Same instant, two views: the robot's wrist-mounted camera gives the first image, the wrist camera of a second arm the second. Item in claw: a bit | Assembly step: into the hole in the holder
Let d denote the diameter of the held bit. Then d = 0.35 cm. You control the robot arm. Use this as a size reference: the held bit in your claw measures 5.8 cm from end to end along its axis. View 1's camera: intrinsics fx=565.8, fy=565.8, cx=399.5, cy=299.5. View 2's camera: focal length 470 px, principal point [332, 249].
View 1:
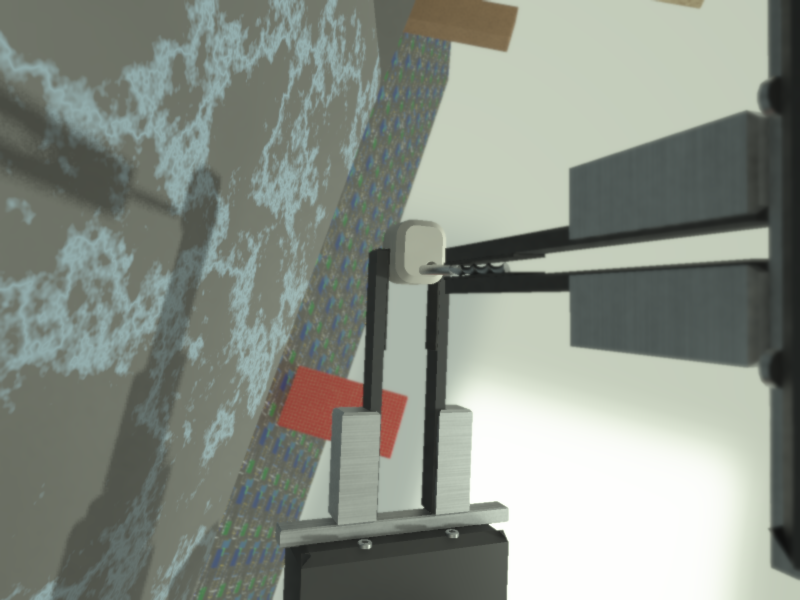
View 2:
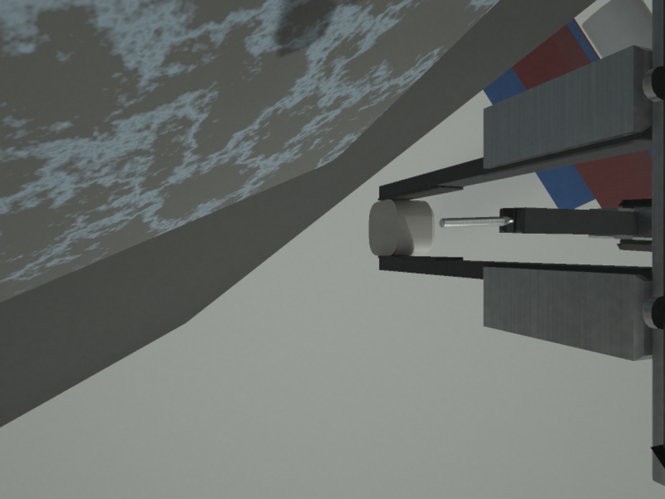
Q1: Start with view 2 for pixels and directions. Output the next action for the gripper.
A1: Swing the bit's tail end 2.8° toward the bottom of the picture and 2.4° away from the viewer, pivoting on its leading end. Move the bit 5.2 mm toward the bottom of the picture and 1.3 mm away from the viewer. Then guide it straight in.
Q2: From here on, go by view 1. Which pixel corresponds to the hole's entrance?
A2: [431, 267]
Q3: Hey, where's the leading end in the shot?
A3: [423, 270]
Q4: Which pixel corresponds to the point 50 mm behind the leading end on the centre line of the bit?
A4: [491, 269]
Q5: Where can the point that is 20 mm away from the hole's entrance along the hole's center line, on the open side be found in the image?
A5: [457, 264]
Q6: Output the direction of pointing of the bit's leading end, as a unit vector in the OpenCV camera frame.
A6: [-0.33, -0.04, 0.94]
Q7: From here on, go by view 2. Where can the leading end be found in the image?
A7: [441, 223]
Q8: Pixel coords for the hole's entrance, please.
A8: [429, 237]
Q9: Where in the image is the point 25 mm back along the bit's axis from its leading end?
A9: [499, 221]
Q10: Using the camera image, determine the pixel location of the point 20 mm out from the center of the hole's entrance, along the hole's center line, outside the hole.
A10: [475, 237]
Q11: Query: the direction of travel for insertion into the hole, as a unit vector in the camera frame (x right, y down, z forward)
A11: [-0.94, 0.00, -0.35]
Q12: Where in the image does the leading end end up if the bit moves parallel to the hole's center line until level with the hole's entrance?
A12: [431, 222]
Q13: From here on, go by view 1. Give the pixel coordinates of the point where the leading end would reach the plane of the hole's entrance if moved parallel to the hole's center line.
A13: [418, 270]
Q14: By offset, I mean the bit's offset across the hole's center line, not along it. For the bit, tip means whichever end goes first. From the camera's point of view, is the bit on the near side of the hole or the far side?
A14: The near side.
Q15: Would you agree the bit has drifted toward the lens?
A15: Yes
